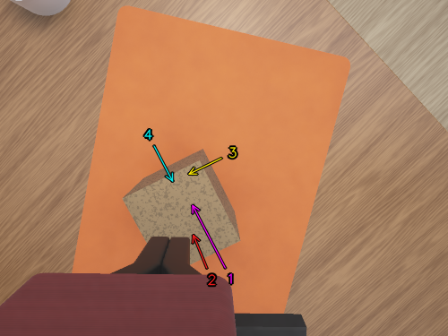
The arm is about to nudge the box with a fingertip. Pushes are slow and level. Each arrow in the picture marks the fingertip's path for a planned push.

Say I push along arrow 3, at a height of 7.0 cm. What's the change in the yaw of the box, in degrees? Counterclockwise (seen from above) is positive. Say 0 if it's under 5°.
19

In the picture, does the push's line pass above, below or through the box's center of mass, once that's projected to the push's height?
Above it

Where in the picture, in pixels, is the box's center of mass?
(186, 205)

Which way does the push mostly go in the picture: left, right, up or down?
left

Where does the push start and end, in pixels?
From (221, 158) to (189, 174)
